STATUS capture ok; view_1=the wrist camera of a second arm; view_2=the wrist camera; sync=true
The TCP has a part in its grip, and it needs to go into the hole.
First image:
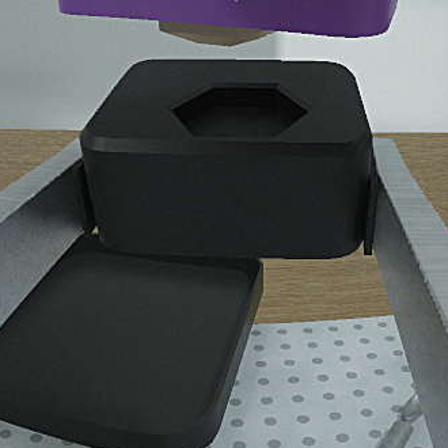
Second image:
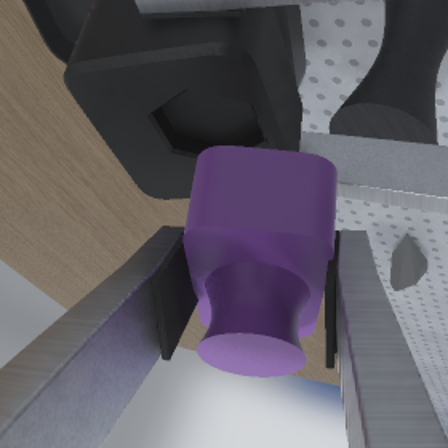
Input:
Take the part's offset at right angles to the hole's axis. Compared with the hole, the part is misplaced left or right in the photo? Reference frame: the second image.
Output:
Right
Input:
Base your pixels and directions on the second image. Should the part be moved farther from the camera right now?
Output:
Yes
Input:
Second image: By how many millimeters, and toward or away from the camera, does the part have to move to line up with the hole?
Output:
6.2 mm away from the camera.
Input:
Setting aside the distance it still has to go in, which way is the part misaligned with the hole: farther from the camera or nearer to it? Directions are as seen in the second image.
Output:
Nearer
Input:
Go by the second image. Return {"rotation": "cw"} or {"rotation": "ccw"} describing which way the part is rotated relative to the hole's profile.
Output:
{"rotation": "cw"}
